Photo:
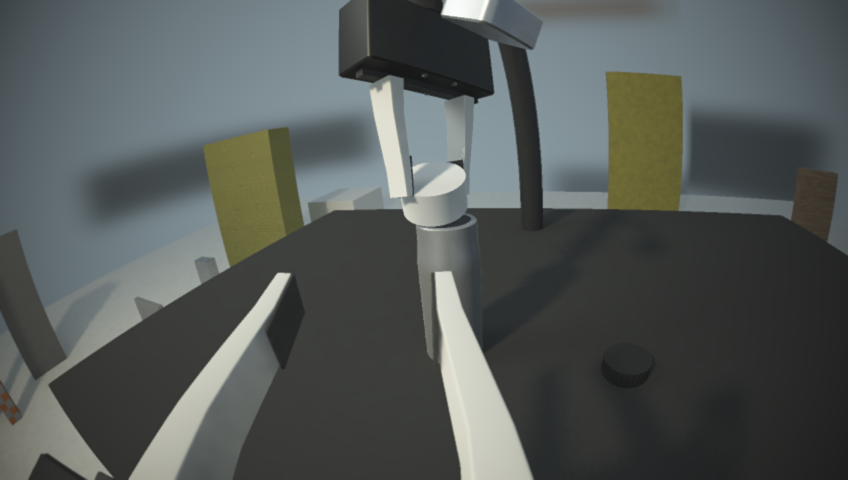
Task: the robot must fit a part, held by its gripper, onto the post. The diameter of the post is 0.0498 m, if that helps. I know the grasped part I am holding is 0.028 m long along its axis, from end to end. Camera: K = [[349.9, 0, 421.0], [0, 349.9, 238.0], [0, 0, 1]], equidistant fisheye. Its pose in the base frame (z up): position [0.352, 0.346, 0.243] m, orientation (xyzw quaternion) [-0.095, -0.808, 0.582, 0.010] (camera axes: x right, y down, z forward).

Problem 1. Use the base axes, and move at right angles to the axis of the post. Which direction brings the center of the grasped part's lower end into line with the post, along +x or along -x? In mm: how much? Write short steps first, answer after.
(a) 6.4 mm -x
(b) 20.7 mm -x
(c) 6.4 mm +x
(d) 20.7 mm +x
Move right ≈ 7.8 mm, along [-0.98, 0.20, 0.00]
Move farther from the camera ≈ -6.4 mm, along [-0.20, -0.98, 0.00]
x: 7.8 × -0.98 + -6.4 × -0.2 = -6.4 mm
Answer: a
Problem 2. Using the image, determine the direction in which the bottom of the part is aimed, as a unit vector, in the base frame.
[-0.11, -0.34, -0.94]
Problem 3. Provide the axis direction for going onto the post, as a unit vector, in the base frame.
[0.00, 0.00, -1.00]
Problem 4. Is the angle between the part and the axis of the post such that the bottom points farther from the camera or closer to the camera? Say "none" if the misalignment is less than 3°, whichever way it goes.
farther
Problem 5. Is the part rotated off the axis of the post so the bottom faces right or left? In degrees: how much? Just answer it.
2° right
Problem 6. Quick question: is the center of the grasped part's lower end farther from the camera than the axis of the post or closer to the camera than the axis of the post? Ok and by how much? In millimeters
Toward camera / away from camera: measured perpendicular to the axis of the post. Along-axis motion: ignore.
Can't tell exactly from this view: somewhere between 1.0 mm closer and 11.0 mm farther. A closer look or another angle would help.
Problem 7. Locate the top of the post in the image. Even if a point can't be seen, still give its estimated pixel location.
[446, 220]
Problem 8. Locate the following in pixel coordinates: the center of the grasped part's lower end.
[435, 206]
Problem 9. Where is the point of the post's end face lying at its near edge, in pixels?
[447, 229]
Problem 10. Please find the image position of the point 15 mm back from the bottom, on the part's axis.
[433, 191]
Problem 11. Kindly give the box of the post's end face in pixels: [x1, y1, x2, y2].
[416, 212, 475, 229]
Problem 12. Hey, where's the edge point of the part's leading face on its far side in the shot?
[434, 189]
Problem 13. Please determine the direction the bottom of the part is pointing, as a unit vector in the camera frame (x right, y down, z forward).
[0.14, 0.76, 0.63]
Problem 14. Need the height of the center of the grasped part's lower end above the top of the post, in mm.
10.4
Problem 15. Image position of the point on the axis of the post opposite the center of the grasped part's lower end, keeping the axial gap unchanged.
[445, 207]
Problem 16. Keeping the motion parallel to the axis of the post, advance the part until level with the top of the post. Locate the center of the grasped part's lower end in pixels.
[436, 218]
